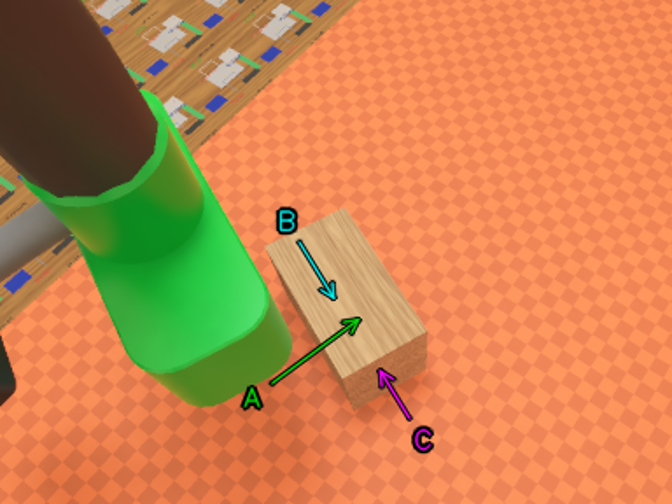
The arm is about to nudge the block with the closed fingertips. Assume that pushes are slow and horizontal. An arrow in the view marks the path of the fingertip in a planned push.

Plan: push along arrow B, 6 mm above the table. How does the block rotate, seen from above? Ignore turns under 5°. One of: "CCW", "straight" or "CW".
straight
